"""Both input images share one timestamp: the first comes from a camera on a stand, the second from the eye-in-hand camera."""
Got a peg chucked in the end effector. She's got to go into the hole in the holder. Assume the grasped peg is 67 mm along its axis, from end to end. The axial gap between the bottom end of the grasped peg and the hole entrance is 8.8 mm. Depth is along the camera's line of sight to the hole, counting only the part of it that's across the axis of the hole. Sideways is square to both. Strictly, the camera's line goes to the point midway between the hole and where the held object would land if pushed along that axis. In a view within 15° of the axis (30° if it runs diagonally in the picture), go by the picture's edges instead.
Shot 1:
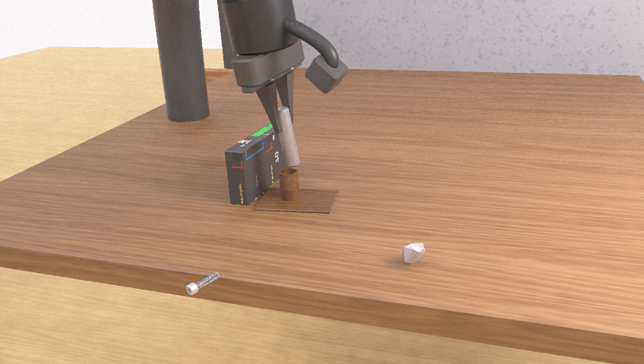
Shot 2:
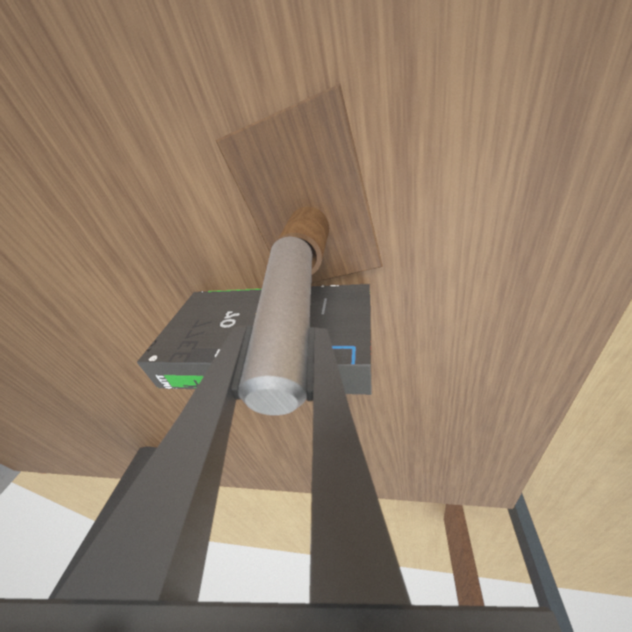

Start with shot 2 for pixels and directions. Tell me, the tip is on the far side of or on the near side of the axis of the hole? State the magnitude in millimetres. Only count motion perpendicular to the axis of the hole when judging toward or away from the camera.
5.7 mm to the near side
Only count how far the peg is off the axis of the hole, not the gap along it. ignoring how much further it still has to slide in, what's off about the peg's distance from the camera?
it's too close
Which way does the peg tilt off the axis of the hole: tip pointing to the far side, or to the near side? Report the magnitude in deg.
1.1° to the near side
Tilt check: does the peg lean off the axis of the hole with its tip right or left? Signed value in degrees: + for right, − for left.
-8.5
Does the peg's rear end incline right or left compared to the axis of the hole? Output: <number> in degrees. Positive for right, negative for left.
8.5
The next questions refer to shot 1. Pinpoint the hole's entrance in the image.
[288, 171]
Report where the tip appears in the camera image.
[292, 164]
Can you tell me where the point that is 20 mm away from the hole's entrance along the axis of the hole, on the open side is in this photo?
[287, 154]
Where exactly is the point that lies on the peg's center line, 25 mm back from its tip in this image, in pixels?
[288, 144]
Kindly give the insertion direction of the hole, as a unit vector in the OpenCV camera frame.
[0.04, 0.92, 0.38]
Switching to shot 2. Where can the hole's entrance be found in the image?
[297, 256]
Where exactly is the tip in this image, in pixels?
[291, 252]
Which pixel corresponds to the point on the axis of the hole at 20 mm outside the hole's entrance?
[287, 280]
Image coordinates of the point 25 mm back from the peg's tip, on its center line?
[286, 291]
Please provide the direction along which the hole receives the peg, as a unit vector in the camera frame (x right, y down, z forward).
[0.14, -0.64, 0.76]
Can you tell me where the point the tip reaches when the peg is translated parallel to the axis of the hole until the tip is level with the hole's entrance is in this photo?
[296, 243]
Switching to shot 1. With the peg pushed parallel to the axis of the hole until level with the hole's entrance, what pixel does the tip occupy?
[293, 172]
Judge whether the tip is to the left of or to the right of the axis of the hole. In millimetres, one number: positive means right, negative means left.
5.4
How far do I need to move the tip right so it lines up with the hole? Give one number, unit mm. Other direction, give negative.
-5.4
